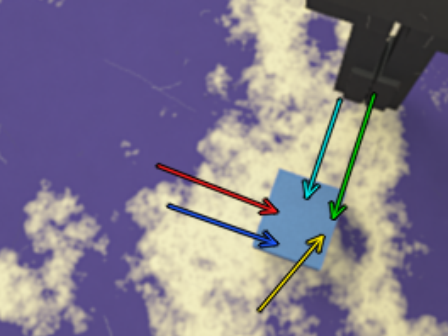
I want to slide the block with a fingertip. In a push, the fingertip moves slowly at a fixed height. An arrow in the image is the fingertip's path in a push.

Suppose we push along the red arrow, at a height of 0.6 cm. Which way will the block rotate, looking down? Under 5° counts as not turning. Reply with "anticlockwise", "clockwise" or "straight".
straight
